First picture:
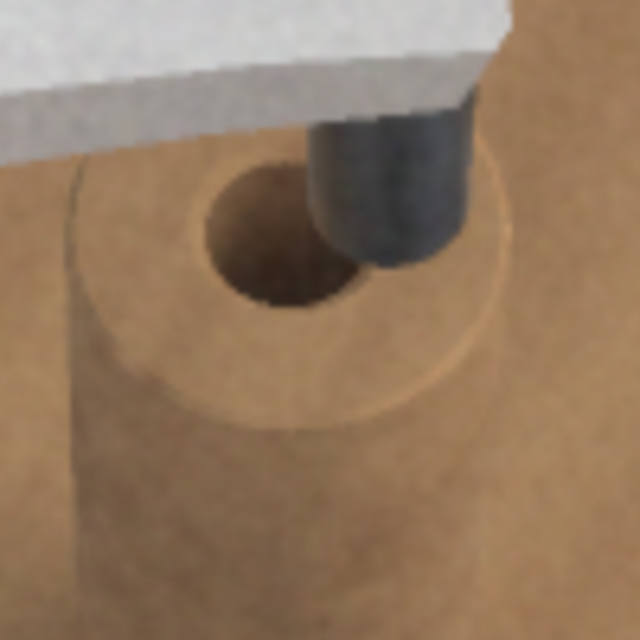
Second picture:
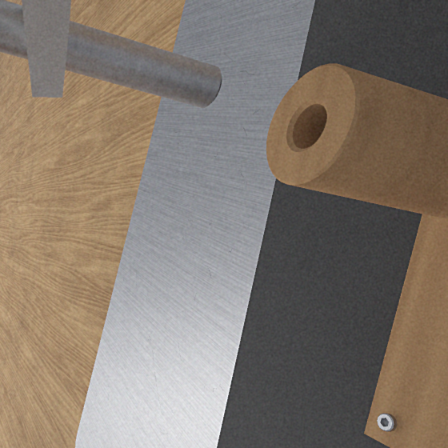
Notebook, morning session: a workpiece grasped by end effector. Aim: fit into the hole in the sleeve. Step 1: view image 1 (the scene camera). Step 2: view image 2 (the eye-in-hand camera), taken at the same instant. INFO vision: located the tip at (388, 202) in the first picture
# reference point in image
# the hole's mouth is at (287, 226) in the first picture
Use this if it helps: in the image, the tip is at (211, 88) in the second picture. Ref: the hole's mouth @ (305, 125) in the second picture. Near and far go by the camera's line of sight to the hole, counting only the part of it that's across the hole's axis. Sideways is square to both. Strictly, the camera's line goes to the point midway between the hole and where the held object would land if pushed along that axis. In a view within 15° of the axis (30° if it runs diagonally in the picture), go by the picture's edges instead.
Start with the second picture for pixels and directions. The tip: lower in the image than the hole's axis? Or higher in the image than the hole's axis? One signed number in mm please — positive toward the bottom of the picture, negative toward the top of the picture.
-1.7

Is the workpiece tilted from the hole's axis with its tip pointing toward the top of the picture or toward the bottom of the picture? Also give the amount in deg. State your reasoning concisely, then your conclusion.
Tip at (211, 88)
30 mm back along its center line: (34, 36)
If it were straight, that would be at (33, 39)
The difference has a component of 3.1 px toward the top of the picture
At about 7.74 px/mm, that's 3.1 / 7.74 = 0.4 mm
Its back end leans asin(0.4 / 30) = 1° that way, so its tip points toward the bottom of the picture
Final answer: 1° down

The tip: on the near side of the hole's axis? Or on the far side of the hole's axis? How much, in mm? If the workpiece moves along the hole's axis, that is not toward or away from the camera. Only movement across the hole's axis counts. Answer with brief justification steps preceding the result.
The second picture: tip at (211, 88), hole at (305, 125)
The first picture: tip at (388, 202), hole at (287, 226)
Let g be the gap along the axis, d the offset away from the second picture's camera, and s the offset downward in the second picture
s ≈ -1.7 mm
In the second picture it looks 15.7 mm out along the axis: 0.78 g + 0.63 d + 0.01 s = 15.7
In the first picture it looks 1.1 mm out along the axis: 0.48 g - 0.63 d + 0.61 s = 1.1
Solving: g = 14.2 mm, d = 7.4 mm
Final answer: 7.4 mm to the far side

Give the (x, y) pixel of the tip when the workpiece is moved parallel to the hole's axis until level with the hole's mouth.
(282, 107)

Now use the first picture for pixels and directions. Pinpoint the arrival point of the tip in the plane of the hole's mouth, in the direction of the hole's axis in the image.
(380, 366)
